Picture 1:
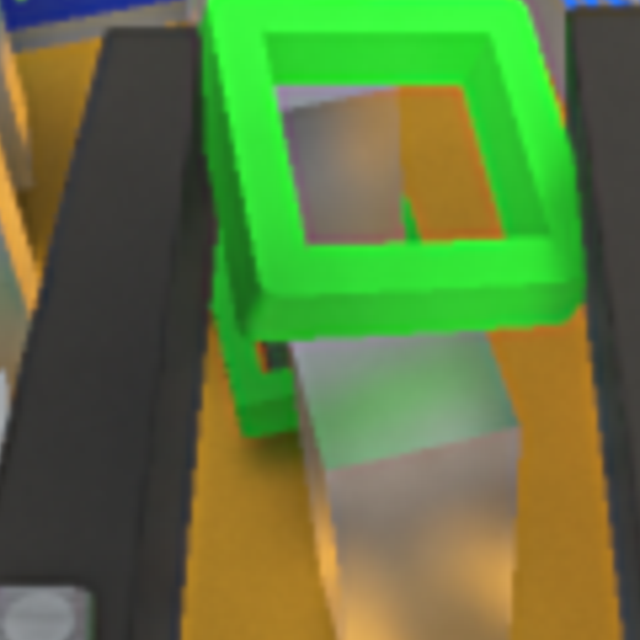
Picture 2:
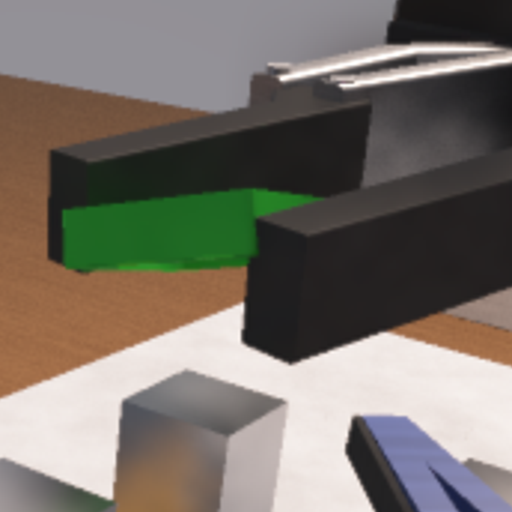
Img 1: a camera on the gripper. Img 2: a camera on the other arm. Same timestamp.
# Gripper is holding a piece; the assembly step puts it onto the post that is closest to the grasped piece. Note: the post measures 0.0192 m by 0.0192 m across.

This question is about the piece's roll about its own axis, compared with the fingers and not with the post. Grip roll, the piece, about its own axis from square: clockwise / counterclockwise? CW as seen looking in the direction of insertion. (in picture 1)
counterclockwise

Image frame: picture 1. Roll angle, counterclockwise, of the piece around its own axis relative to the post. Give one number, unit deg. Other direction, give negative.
-1

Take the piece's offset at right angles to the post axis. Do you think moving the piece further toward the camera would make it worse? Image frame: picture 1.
No

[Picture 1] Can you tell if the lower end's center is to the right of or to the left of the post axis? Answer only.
left

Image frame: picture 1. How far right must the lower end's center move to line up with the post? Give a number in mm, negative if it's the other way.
1

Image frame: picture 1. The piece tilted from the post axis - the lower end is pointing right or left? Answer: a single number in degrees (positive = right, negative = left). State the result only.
-18

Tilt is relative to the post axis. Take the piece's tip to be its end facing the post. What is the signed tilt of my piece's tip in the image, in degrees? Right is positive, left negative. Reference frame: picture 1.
-18°

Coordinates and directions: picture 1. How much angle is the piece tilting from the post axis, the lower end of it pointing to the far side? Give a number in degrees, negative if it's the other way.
9

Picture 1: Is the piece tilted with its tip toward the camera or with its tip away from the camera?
It's tilted 9° with its tip away from the camera.

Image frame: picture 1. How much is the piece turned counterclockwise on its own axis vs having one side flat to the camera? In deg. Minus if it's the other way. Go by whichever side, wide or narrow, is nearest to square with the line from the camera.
35
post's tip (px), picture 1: (398, 371)
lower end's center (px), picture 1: (377, 185)
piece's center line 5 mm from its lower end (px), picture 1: (393, 154)
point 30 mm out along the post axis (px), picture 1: (387, 169)
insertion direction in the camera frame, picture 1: [0.04, 0.78, 0.62]
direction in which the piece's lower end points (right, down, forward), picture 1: [-0.28, 0.66, 0.69]
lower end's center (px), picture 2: (208, 264)
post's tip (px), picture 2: (206, 400)
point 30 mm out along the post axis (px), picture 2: (229, 212)
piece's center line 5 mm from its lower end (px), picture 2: (207, 230)
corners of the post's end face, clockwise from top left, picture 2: (121, 399), (186, 368), (289, 401), (229, 436)
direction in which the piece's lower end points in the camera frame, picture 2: [0.04, 1.00, 0.07]
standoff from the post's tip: 23 mm
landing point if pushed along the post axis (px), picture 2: (191, 408)
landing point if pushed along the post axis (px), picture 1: (386, 334)

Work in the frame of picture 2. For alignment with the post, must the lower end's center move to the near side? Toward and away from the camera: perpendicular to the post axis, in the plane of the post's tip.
no
